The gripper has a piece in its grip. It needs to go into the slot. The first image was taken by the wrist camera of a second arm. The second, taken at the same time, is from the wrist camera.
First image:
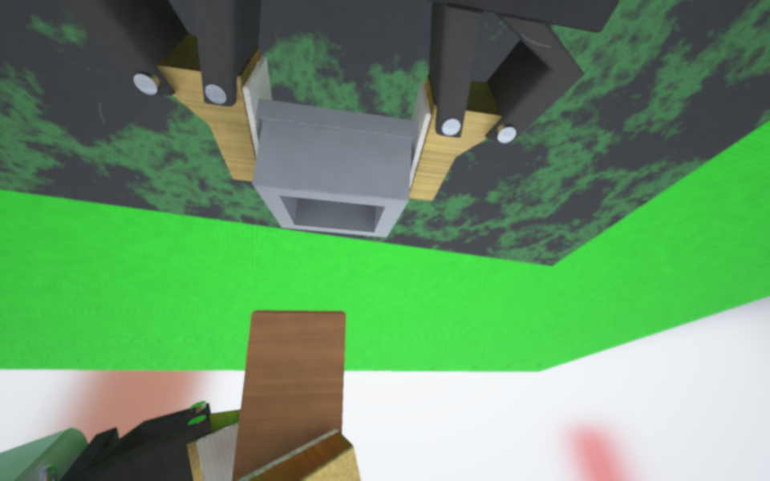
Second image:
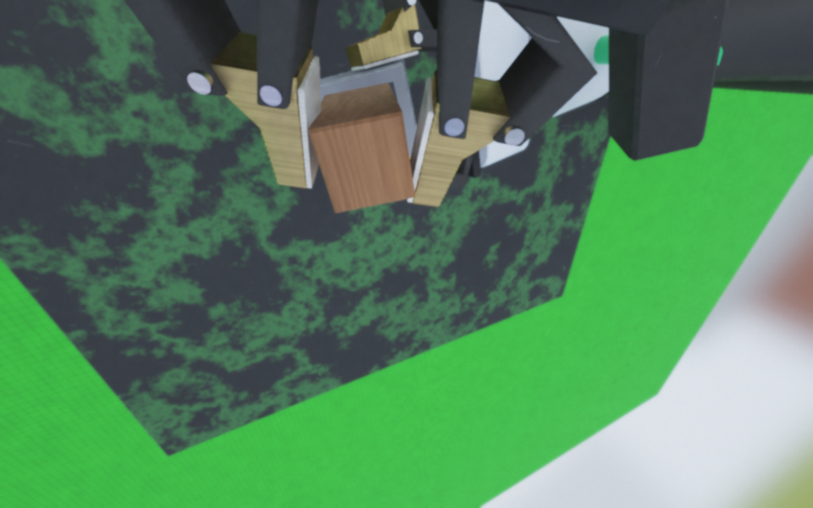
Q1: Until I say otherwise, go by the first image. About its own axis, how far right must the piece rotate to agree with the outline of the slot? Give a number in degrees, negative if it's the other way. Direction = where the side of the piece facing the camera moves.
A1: -3
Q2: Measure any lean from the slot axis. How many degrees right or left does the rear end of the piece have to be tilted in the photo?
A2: 3° left.
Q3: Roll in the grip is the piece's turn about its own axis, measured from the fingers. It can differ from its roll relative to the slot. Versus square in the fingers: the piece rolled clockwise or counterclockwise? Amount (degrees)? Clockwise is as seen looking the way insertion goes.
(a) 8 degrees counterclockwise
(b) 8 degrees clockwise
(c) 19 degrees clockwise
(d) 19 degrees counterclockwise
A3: d
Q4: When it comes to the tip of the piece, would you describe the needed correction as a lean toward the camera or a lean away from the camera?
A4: Toward
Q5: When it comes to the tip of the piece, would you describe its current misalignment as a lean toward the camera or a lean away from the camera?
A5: Away
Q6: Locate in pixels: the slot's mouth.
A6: (334, 216)
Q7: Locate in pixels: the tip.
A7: (302, 312)
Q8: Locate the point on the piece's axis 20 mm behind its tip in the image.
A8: (297, 385)
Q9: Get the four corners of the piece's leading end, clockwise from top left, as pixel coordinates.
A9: (256, 309), (343, 310), (338, 314), (269, 314)
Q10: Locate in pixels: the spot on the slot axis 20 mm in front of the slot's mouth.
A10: (327, 278)
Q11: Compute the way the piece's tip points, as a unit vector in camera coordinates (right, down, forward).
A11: [0.00, -0.96, 0.28]
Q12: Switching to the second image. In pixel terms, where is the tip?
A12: (363, 121)
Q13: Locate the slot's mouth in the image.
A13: (371, 122)
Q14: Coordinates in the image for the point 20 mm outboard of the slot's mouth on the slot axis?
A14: (369, 131)
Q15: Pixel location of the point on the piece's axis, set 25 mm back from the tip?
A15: (364, 140)
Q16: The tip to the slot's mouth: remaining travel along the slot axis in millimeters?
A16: 30.7 mm
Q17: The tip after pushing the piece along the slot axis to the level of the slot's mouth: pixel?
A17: (367, 108)
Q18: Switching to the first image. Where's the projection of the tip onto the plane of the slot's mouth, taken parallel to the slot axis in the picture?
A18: (314, 215)
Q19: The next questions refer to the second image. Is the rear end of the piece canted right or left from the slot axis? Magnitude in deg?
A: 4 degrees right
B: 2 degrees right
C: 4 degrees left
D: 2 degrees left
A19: A
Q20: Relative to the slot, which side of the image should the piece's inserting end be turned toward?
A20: Right
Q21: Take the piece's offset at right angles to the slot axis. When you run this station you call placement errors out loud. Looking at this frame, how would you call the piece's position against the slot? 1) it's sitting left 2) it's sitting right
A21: 1
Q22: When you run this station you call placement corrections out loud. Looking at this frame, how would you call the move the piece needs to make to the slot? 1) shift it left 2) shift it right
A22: 2
